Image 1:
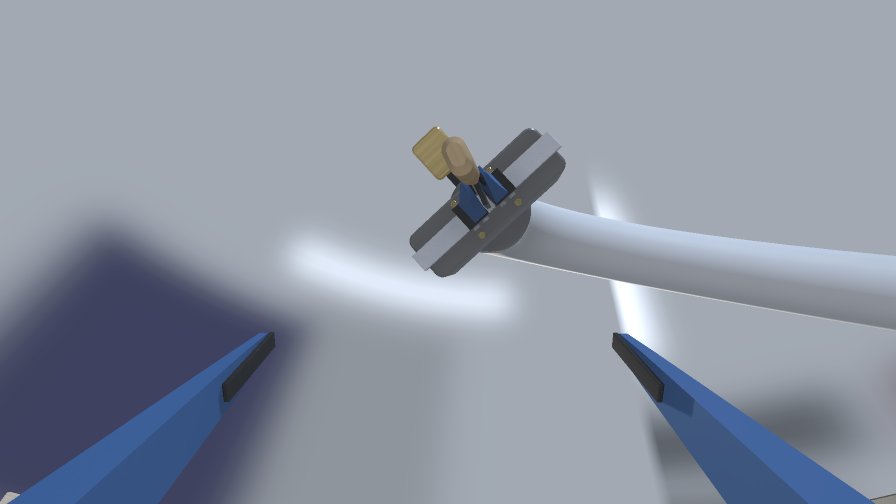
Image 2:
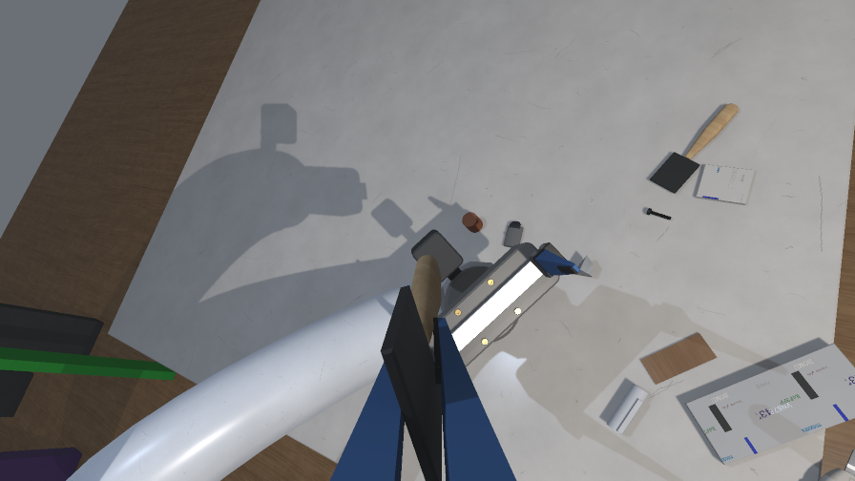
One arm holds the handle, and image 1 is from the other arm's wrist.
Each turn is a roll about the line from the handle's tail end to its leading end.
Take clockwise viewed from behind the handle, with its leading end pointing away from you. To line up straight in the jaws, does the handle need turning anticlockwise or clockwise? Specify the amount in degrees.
clockwise, 17.3°

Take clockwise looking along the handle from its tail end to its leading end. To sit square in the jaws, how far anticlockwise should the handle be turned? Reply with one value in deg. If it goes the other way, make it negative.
-17.3

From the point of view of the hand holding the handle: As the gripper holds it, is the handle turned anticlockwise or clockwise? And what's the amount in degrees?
anticlockwise, 17.3°
